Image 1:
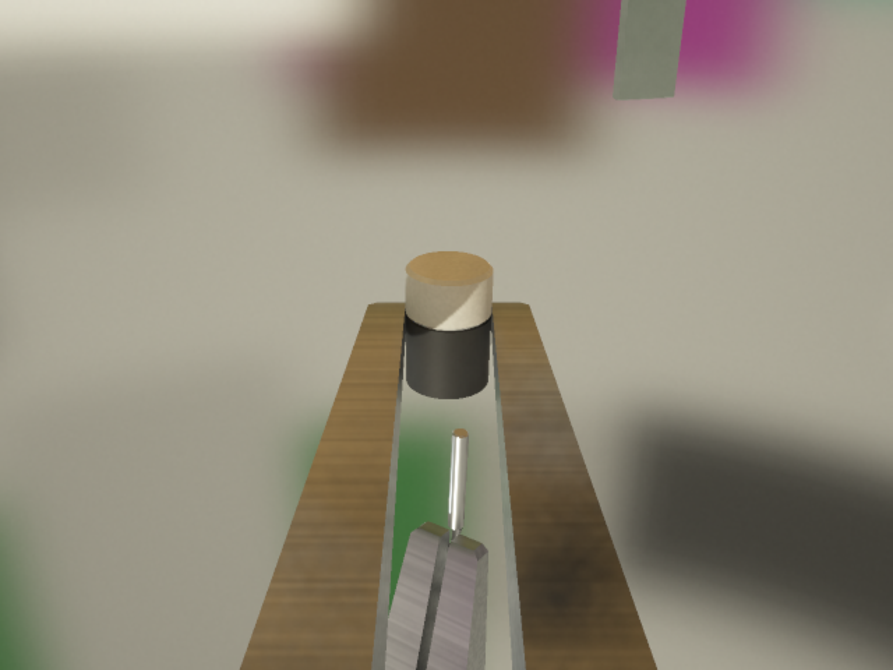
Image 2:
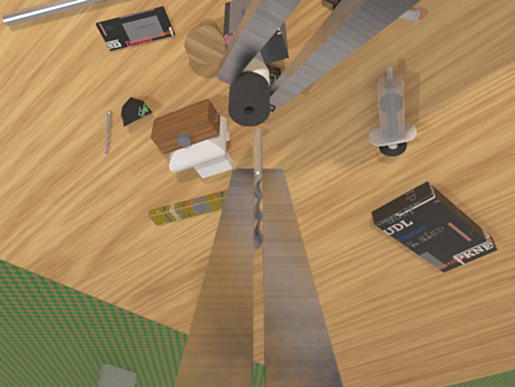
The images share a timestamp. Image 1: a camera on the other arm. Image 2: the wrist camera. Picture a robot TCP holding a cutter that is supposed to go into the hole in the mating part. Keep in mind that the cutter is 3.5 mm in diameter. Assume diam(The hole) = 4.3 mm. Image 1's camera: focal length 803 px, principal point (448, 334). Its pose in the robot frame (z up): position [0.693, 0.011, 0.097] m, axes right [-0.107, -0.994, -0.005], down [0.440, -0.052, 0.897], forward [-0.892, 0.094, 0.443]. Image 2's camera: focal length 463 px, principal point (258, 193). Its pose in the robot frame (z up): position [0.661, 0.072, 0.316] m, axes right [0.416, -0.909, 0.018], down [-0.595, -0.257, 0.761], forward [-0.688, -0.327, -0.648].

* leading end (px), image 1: (460, 431)
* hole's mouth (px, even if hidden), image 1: (447, 378)
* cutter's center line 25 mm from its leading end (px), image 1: (455, 531)
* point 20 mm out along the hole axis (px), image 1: (445, 461)
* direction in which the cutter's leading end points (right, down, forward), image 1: [0.04, -0.91, -0.42]
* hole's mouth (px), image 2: (249, 110)
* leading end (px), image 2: (257, 131)
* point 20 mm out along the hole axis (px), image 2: (248, 146)
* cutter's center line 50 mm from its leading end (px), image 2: (257, 239)
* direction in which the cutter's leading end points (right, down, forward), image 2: [0.00, -0.74, 0.68]
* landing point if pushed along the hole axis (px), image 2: (257, 111)
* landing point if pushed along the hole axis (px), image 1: (462, 382)
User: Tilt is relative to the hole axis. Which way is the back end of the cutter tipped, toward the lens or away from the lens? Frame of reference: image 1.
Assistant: Toward the lens
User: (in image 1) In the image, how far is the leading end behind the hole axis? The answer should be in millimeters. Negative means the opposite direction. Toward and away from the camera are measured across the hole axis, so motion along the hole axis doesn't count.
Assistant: -1.4
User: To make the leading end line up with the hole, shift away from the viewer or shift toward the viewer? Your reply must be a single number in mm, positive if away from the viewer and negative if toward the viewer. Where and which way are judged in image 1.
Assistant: 1.4
